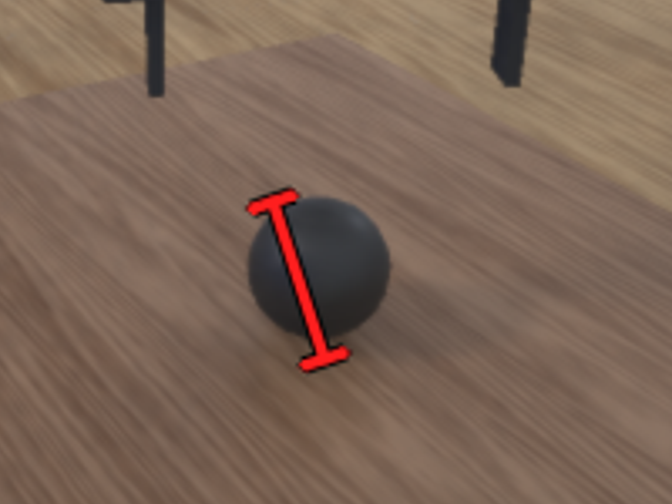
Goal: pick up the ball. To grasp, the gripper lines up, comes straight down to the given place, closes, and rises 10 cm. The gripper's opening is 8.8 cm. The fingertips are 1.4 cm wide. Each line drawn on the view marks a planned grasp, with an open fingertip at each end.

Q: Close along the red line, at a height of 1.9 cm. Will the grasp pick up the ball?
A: Yes.
